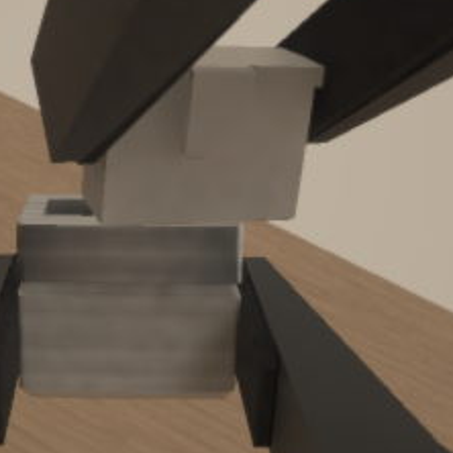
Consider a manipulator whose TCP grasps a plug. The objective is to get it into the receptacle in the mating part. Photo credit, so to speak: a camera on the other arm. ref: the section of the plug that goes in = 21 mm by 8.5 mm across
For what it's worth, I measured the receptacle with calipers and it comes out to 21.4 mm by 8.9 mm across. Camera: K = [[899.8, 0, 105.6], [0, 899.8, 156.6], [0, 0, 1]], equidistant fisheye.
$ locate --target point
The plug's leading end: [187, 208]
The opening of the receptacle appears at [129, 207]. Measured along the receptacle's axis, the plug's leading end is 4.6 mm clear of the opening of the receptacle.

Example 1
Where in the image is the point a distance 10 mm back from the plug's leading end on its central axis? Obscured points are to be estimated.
[197, 117]

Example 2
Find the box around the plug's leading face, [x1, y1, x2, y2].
[80, 191, 294, 228]

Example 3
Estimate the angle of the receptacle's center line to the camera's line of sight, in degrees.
76.4

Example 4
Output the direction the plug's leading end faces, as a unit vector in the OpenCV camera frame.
[-0.07, 0.94, 0.32]

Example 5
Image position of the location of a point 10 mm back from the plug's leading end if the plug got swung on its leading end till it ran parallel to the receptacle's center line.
[190, 114]

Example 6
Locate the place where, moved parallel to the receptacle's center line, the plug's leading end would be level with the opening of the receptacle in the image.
[186, 251]

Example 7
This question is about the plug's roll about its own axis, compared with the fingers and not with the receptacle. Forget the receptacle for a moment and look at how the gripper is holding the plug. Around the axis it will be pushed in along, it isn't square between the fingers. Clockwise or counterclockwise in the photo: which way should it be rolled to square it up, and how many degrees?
counterclockwise, 9.6 degrees

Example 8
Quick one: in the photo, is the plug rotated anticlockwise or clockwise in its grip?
It's rotated clockwise in its grip.

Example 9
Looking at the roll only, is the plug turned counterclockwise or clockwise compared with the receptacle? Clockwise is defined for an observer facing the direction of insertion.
counterclockwise

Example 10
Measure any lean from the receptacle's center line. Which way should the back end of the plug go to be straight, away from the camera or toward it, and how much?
Away from the camera, 8.0 degrees.

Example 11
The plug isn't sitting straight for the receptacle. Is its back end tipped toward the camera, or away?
Toward

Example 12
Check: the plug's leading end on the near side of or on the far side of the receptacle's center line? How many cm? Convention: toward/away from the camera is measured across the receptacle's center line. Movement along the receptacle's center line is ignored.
1.90 cm to the near side

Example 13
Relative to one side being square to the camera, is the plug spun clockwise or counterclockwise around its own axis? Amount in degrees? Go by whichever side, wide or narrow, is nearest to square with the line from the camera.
22.1 deg counterclockwise
